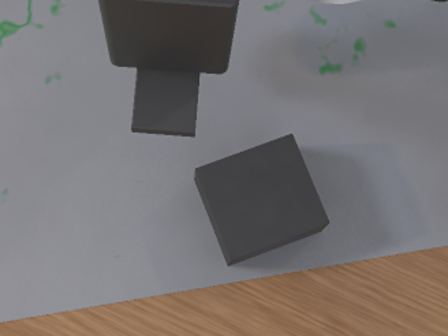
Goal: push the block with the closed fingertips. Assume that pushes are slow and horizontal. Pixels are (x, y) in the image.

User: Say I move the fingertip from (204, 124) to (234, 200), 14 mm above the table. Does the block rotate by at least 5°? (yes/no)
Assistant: yes

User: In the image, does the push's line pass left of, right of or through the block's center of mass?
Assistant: Left of it

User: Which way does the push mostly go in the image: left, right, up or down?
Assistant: down
